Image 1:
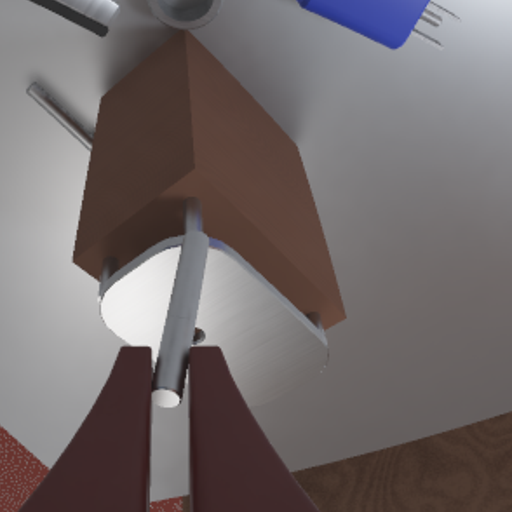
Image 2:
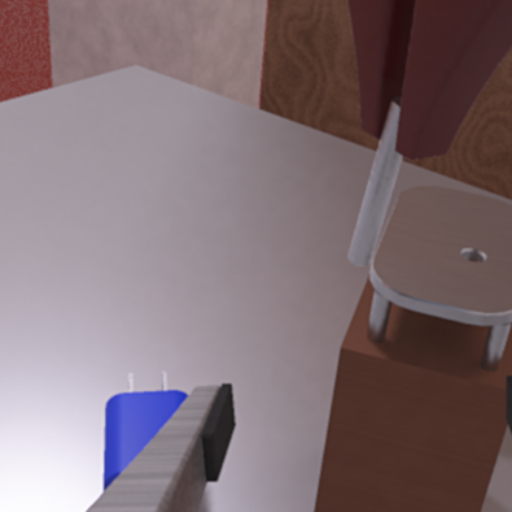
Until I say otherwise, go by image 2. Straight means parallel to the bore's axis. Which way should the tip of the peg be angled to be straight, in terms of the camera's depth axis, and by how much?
Toward the camera, 6°
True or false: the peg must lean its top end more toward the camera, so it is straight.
False
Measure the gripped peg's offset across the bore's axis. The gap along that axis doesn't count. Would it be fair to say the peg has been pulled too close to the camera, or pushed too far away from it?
pulled
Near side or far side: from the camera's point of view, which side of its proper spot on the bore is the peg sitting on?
Near side
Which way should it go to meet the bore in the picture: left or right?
Right
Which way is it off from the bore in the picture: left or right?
Left
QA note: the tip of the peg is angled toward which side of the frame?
Left
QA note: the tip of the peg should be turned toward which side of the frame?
Right
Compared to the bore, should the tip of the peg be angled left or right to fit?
Right.
